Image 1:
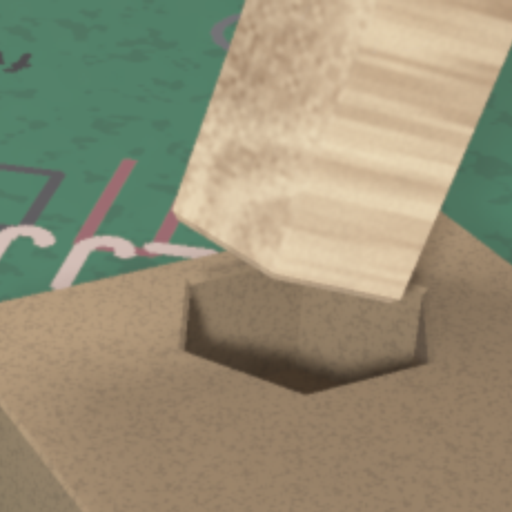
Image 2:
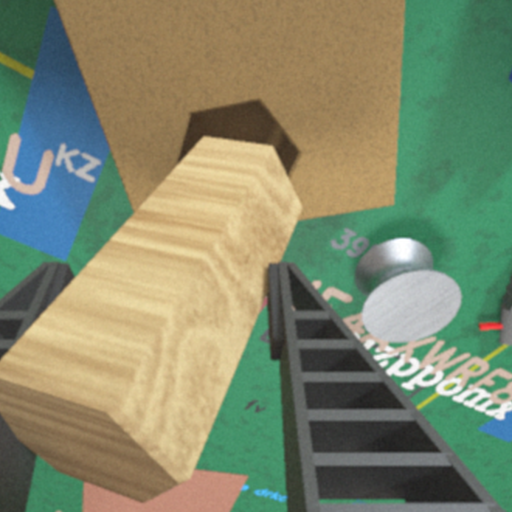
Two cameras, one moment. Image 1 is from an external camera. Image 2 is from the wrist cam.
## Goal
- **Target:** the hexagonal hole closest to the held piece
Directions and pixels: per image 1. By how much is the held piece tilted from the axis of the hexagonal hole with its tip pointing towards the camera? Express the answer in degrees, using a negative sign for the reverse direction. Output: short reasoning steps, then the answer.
If it were straight, the held piece would be seen about 62° from end-on
It's seen about 74° from end-on
Its back end leans 74 - 62 = 12° further from the camera, so its tip points nearer to the camera
=> 12

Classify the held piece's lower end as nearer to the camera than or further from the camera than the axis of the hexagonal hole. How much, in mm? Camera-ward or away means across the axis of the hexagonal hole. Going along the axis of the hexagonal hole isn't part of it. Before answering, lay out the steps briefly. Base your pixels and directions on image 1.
Image 1: tip at (292, 244), hexagonal hole at (306, 318)
Image 2: tip at (238, 194), hexagonal hole at (235, 165)
Let g be the gap along the axis, d the offset away from image 1's camera, and s the offset to the right in image 1
s ≈ -2.7 mm
In image 1 it looks 9.7 mm out along the axis: 0.87 g + 0.5 d = 9.7
In image 2 it looks 8.0 mm out along the axis: 0.39 g + 0.85 d - 0.35 s = 8.0
Solving: g = 8.7 mm, d = 4.3 mm
=> Further, 4.3 mm

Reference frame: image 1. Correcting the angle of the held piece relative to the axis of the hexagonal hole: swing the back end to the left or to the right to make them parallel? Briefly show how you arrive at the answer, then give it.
Tip at (292, 244)
30 mm back along its center line: (378, 25)
If it were straight, that would be at (312, 26)
The difference has a component of 66.9 px to the right
At about 8.03 px/mm, that's 66.9 / 8.03 = 8.3 mm
Its back end leans asin(8.3 / 30) = 16° that way, so its tip points to the left
=> Left

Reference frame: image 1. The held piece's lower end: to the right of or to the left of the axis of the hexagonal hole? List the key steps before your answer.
Tip at (292, 244), hexagonal hole at (306, 318)
Gap along the axis ≈ 8.8 mm
Pushed straight in, it lands at (287, 301)
Its miss has a component of 20.0 px to the left
Scale that way ≈ 7.31 px/mm
Offset = 20.0 / 7.31 = 2.7 mm
=> Left

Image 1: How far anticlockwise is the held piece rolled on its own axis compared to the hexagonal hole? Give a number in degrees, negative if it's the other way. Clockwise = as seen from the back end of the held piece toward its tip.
-11

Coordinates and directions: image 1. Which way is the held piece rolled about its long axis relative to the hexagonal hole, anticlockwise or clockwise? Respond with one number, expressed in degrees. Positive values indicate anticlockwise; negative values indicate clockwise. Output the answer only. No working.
-11
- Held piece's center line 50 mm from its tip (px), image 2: (162, 316)
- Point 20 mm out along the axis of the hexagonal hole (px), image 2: (235, 197)
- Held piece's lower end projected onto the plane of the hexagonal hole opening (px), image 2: (238, 180)

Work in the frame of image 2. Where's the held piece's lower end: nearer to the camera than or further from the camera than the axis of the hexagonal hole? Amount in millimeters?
Further, 4.9 mm
